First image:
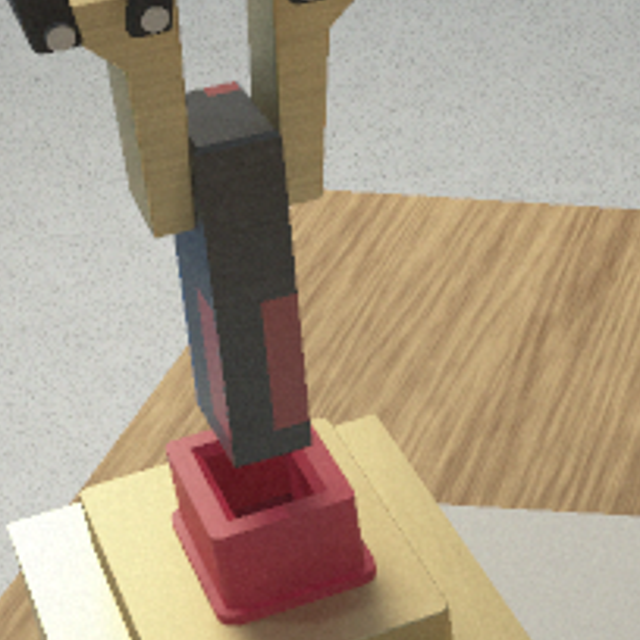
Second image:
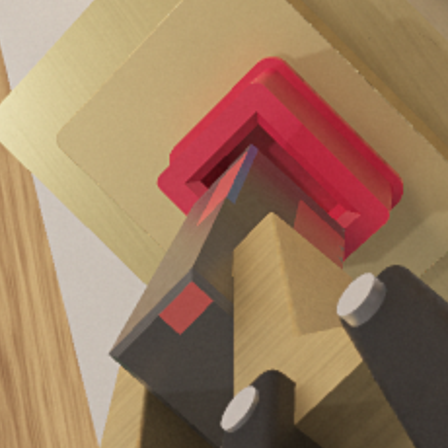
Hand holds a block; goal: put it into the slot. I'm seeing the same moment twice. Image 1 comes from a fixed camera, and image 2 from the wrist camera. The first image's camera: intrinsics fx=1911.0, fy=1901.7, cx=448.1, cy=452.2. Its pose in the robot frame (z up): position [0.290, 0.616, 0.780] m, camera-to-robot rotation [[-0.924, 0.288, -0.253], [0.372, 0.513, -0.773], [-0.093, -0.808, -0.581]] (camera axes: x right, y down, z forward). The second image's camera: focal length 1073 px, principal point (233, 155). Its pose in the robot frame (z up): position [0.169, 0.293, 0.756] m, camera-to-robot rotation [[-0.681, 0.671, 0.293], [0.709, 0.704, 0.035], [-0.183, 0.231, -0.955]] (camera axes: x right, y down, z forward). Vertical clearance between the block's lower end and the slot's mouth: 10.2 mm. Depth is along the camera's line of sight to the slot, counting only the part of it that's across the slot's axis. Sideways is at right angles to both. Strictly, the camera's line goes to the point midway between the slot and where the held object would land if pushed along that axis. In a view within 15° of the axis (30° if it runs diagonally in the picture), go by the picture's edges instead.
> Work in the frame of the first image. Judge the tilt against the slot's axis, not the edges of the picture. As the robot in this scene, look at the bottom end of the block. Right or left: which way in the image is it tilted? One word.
left
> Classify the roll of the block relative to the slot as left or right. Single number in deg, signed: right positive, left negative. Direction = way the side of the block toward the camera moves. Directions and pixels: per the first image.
+2
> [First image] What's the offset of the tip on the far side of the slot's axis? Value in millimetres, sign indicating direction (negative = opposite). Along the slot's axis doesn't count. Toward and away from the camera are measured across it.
-0.9
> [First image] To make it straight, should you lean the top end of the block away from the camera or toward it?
away
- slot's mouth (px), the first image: (257, 469)
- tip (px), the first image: (254, 428)
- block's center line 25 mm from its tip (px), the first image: (241, 321)
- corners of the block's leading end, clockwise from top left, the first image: (204, 410), (269, 392), (306, 448), (238, 467)
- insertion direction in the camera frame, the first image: [0.09, 0.81, 0.58]
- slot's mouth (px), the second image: (271, 198)
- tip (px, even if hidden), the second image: (269, 215)
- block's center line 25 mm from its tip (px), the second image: (255, 260)
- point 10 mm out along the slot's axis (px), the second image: (262, 213)
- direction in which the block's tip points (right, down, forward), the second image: [0.12, -0.23, 0.97]
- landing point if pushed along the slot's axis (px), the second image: (277, 200)
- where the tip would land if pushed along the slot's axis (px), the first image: (262, 470)
